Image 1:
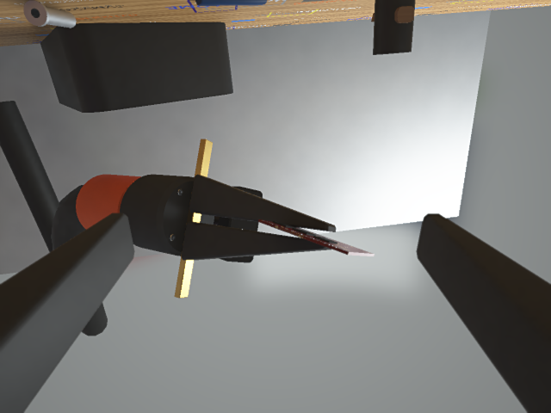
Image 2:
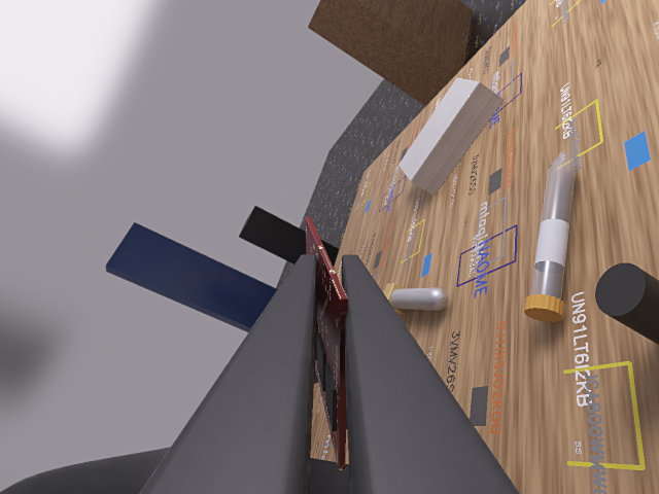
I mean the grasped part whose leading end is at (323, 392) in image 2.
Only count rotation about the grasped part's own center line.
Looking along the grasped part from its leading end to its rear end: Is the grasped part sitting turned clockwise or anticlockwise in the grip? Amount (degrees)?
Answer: 10 degrees clockwise
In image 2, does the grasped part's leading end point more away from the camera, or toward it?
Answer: Away
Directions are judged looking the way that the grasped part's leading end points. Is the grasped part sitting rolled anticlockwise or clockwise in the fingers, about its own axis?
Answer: Anticlockwise
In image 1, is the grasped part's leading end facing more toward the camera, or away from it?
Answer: Toward
